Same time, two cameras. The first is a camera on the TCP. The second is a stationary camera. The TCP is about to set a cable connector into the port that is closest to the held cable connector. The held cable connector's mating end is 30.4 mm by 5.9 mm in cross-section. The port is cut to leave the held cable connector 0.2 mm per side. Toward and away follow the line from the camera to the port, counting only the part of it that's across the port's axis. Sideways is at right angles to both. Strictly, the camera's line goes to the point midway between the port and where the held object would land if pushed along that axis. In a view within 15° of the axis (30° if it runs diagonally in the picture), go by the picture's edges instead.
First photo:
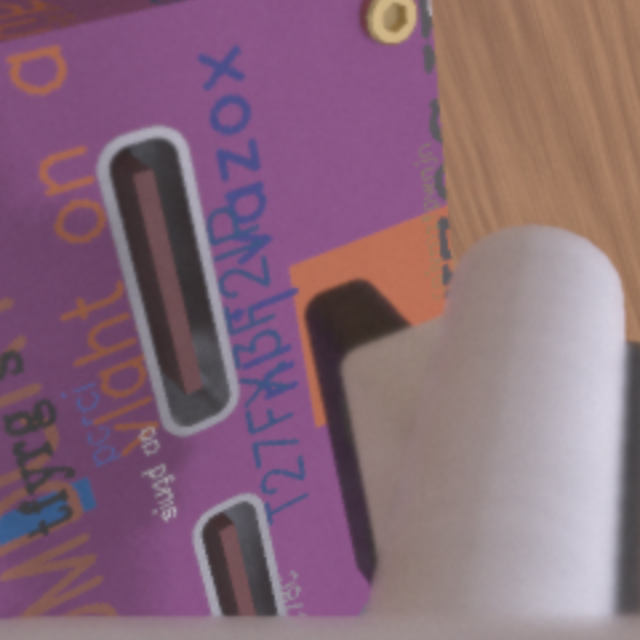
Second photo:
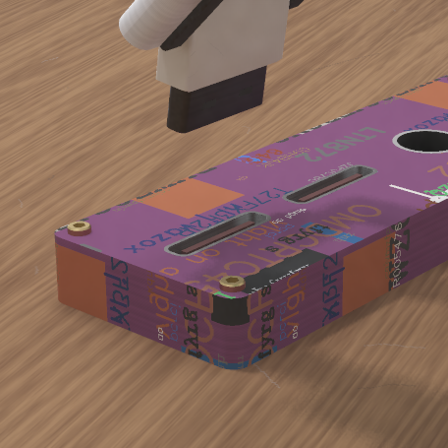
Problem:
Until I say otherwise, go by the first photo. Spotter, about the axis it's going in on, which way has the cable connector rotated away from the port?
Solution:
Counterclockwise
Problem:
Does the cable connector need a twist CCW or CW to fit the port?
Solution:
It needs a 3° twist CW.
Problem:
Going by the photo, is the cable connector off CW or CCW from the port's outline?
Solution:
It's off 3° CCW.
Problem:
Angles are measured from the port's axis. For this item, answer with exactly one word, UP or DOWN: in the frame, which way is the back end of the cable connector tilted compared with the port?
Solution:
DOWN
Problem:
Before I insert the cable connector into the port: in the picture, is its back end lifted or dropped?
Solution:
Dropped
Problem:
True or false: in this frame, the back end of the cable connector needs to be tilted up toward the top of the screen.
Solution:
True
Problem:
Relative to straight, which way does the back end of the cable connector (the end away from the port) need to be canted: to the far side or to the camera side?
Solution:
Far side
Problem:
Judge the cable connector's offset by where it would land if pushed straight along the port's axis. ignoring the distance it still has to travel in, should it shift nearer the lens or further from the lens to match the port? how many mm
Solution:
nearer the lens, 2 mm
